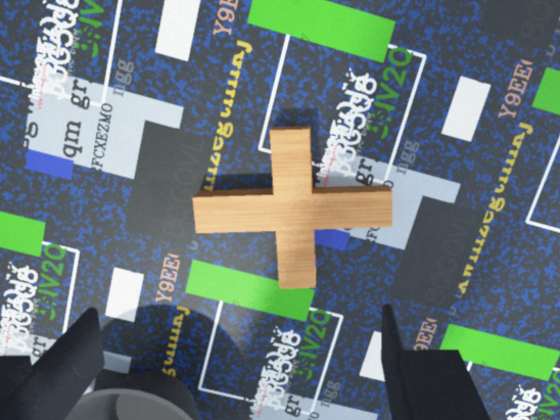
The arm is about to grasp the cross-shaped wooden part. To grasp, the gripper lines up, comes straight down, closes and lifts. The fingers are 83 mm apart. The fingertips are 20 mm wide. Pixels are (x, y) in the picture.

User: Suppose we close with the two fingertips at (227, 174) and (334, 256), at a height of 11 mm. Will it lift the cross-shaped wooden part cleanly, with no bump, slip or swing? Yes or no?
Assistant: Yes
